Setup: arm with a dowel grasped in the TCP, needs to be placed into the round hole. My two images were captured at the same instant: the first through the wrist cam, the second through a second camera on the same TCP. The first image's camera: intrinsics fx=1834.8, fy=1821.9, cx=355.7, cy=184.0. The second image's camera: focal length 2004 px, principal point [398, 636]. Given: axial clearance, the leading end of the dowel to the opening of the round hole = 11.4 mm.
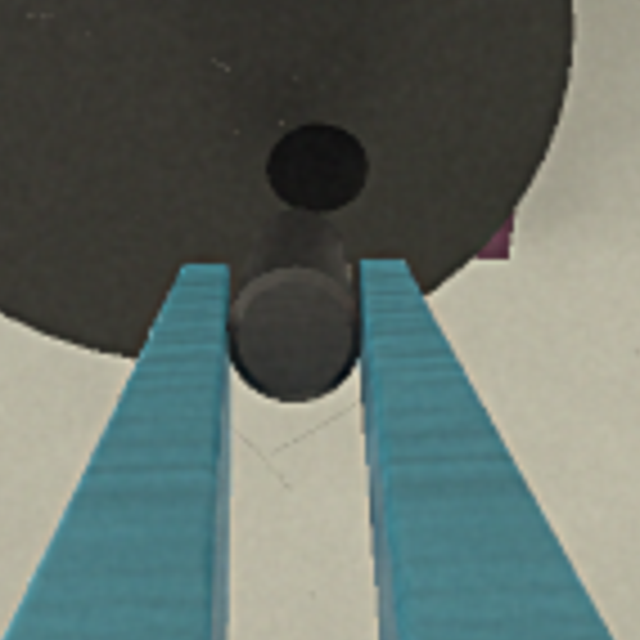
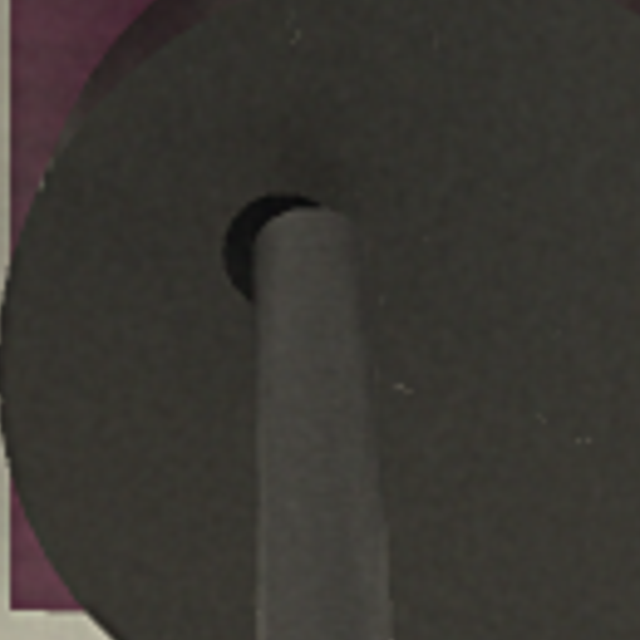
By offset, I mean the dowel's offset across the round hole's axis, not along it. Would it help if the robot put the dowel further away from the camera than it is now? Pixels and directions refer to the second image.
Yes

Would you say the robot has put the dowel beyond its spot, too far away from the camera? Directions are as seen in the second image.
No

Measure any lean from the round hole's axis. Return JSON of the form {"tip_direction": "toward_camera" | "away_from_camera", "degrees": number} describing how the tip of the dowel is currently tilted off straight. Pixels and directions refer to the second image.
{"tip_direction": "toward_camera", "degrees": 25}

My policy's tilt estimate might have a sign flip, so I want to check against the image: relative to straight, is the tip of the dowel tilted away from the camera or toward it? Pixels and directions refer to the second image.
The tip is tilted toward the camera.

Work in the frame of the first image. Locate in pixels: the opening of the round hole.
[317, 168]

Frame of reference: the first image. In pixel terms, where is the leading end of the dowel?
[297, 253]

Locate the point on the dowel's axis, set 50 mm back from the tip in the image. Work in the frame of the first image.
[295, 309]

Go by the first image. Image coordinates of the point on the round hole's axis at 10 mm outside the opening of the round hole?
[320, 211]

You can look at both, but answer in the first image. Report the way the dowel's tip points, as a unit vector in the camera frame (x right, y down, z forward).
[-0.03, -0.05, 1.00]

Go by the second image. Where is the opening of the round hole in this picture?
[283, 253]

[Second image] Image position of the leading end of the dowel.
[310, 244]

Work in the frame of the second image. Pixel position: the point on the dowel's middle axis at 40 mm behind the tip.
[324, 607]

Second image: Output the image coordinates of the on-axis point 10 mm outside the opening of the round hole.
[283, 287]

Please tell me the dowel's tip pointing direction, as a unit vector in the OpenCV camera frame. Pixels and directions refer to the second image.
[-0.05, -0.80, 0.59]

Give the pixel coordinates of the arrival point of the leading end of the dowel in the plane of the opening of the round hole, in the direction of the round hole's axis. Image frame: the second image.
[309, 207]

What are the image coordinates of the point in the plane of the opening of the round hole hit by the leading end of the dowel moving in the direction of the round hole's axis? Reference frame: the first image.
[296, 203]

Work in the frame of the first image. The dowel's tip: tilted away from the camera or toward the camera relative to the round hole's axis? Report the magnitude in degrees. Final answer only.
away, 25°

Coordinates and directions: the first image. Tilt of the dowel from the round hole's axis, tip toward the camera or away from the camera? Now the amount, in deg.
away, 25°
